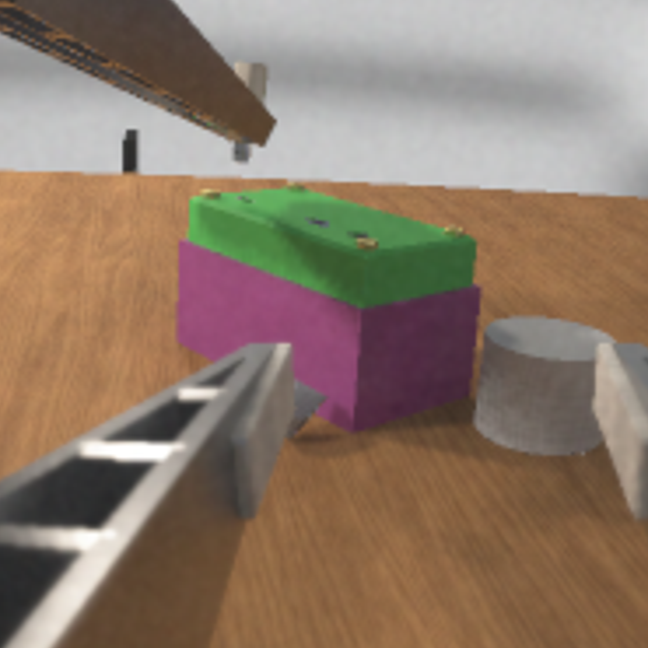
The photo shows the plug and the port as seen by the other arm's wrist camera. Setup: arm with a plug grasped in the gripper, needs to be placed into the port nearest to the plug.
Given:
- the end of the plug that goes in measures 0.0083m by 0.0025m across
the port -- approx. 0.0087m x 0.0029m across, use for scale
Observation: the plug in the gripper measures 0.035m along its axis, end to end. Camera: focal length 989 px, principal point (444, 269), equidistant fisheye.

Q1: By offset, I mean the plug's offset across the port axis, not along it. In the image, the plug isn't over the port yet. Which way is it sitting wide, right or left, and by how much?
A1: Left, 2.3 mm
